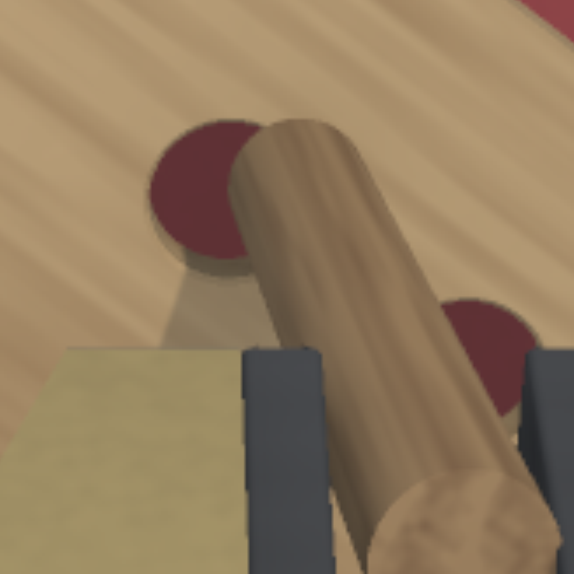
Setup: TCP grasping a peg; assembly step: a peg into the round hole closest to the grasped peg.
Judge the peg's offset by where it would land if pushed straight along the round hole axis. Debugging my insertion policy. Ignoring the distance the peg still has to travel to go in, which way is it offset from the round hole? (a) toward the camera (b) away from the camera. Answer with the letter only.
a

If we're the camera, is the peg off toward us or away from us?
toward us

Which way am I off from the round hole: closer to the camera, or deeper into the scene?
Closer to the camera.

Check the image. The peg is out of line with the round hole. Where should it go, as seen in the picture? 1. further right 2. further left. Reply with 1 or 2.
2

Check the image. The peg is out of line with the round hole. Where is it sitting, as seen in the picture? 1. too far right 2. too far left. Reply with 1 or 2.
1

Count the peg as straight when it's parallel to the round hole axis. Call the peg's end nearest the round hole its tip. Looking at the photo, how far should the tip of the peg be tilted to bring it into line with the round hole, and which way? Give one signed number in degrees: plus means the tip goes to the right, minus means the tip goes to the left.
5°

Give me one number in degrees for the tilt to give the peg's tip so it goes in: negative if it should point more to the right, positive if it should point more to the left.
-5°

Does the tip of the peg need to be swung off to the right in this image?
Yes.
